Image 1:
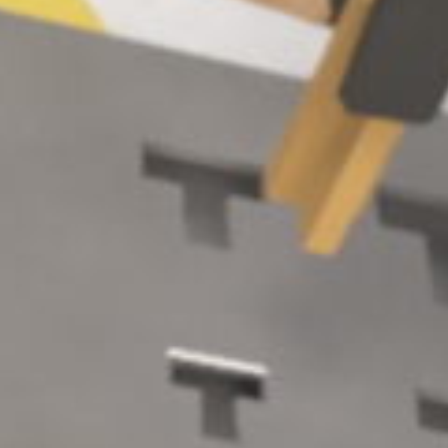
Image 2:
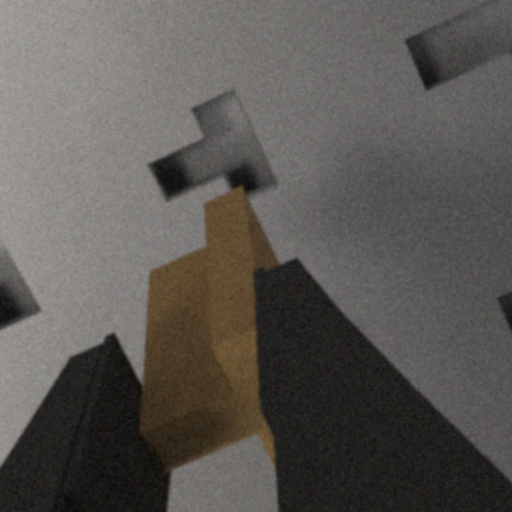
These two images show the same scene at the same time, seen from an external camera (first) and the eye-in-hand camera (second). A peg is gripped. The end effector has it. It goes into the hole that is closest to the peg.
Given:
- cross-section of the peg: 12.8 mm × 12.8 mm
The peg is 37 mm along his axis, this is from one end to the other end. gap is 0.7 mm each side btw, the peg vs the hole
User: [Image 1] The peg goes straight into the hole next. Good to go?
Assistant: Yes. It's lined up and straight, so slide it straight in.

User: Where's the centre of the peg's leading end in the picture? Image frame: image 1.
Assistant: [311, 222]

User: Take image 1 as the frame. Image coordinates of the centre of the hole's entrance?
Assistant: [220, 399]

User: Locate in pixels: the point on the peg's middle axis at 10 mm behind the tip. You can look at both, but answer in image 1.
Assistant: [338, 168]

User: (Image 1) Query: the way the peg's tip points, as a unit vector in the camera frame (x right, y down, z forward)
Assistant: [-0.35, 0.75, 0.56]

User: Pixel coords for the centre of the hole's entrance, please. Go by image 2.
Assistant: [206, 160]

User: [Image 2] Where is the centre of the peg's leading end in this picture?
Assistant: [212, 259]

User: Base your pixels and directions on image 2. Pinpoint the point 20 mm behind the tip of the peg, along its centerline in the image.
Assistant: [217, 339]

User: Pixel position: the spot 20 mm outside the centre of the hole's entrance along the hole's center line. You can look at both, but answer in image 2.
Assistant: [209, 210]

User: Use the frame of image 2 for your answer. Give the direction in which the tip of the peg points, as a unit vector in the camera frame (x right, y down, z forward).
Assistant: [-0.02, -0.33, 0.94]

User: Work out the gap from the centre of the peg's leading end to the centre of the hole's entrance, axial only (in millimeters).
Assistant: 35.3 mm

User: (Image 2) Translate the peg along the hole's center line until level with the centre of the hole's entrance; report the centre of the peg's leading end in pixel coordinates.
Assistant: [207, 162]

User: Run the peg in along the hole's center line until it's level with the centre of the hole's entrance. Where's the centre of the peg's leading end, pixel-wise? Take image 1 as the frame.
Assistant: [222, 400]
